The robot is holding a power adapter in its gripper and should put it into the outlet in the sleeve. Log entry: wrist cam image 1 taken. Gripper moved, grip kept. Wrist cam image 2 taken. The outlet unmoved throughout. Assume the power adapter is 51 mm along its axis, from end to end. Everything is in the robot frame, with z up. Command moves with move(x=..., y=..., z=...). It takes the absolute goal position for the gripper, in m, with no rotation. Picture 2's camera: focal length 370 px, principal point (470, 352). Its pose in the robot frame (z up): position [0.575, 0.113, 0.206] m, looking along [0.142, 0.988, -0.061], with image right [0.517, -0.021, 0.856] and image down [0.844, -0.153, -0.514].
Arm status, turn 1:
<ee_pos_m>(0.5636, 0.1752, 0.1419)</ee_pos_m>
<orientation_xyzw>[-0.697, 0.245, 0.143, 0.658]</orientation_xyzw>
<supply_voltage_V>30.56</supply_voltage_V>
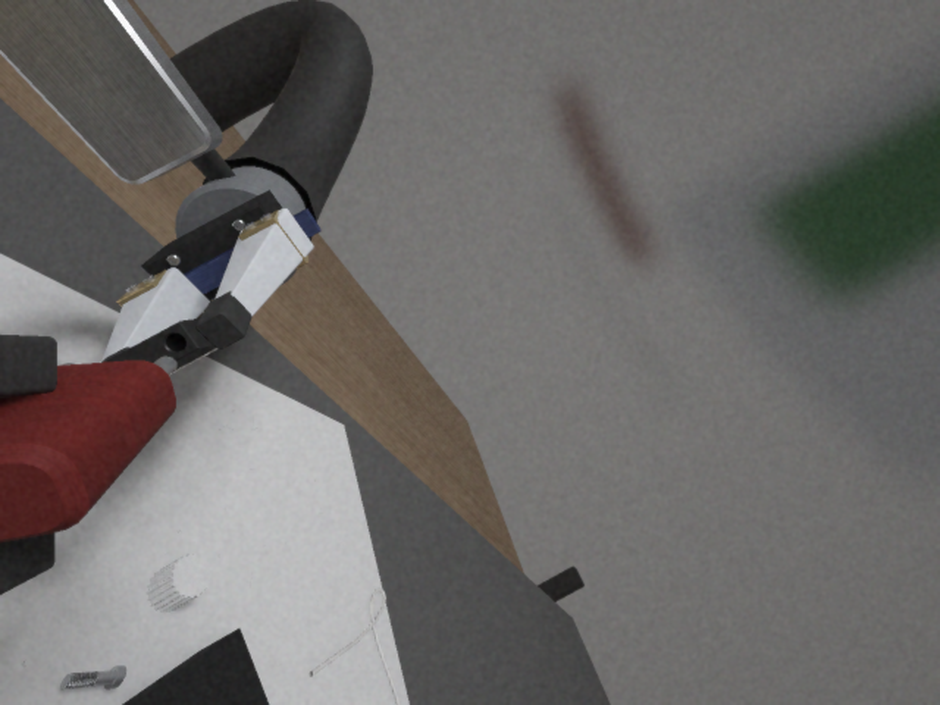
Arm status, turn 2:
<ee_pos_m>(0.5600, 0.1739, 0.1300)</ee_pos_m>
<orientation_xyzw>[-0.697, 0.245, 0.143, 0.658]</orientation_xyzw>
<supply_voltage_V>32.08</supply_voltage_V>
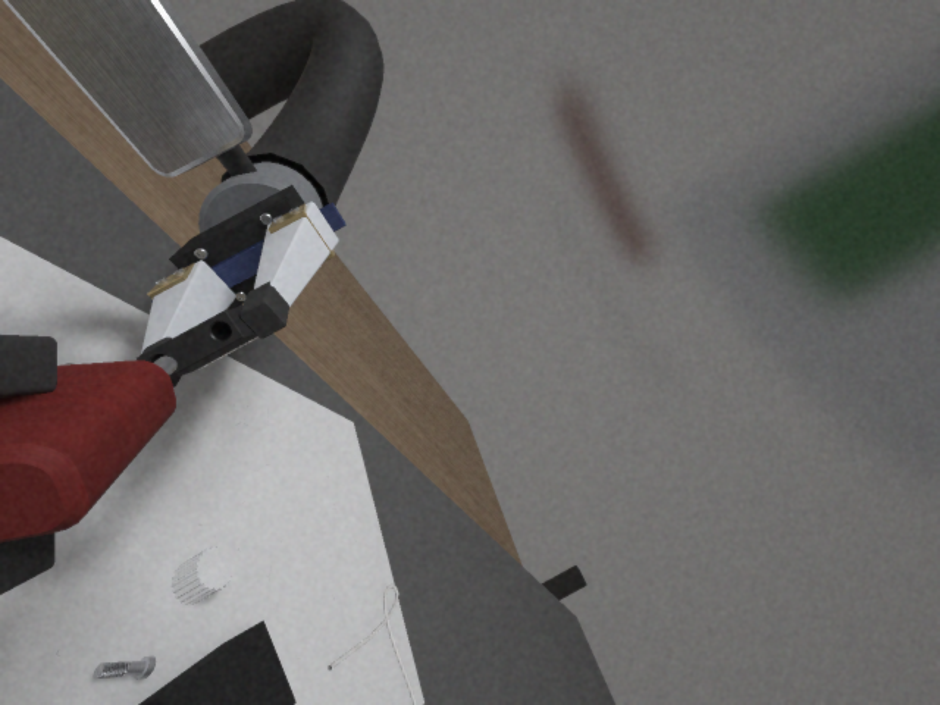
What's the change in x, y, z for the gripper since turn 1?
(-0.0036, -0.0013, -0.0119)

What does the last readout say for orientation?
[-0.697, 0.245, 0.143, 0.658]
